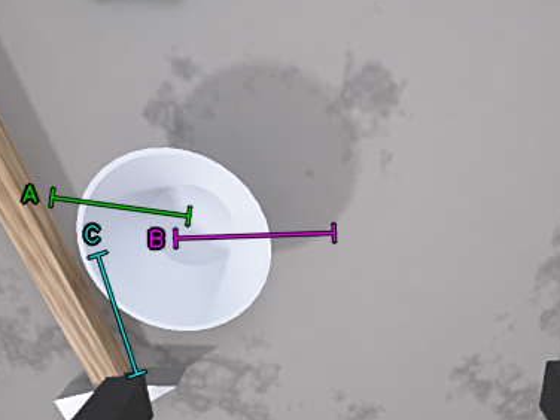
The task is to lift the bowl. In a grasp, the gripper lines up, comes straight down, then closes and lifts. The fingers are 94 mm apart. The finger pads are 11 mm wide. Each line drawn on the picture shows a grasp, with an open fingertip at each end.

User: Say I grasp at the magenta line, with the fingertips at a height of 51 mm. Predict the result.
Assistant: The fingers miss it, and close on air.
